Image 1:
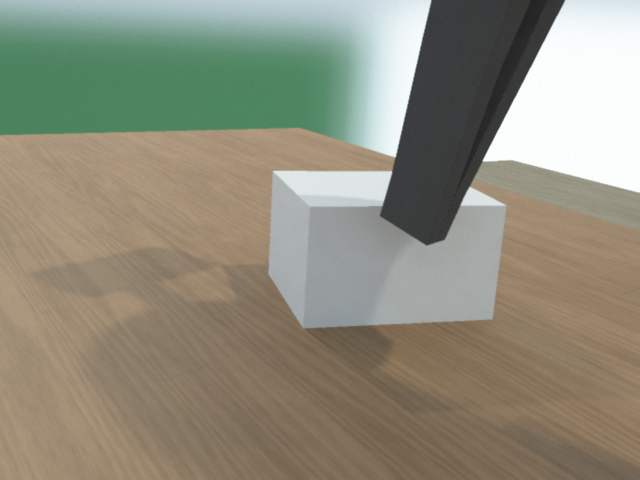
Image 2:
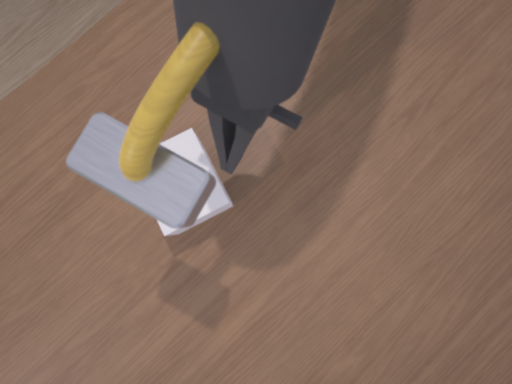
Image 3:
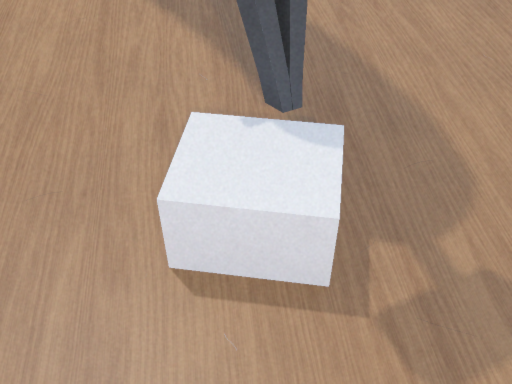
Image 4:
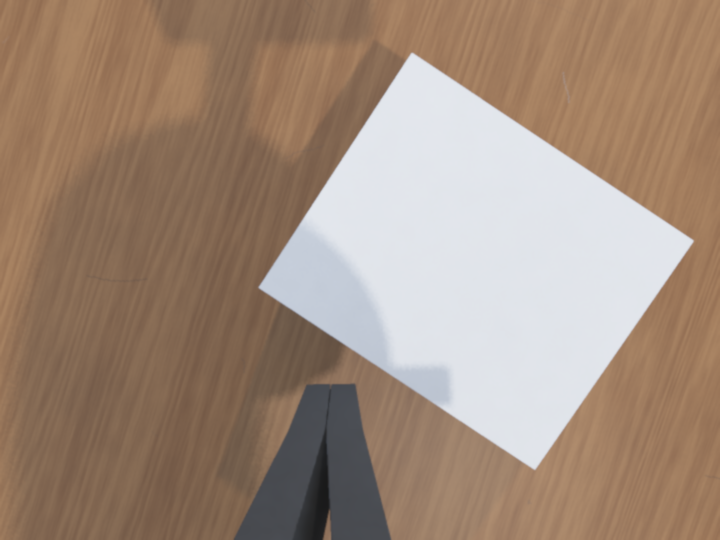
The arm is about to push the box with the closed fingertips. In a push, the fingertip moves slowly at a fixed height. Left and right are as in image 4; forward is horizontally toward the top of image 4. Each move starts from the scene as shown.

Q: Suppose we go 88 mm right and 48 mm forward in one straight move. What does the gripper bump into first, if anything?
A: The box

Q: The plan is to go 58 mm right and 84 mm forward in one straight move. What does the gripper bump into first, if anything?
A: The box

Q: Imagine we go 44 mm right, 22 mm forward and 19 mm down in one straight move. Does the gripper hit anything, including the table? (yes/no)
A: yes

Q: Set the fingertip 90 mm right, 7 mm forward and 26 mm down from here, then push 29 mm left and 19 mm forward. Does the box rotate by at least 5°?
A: No

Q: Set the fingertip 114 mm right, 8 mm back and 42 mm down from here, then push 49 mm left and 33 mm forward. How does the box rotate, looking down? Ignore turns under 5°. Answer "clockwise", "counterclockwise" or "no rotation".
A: no rotation
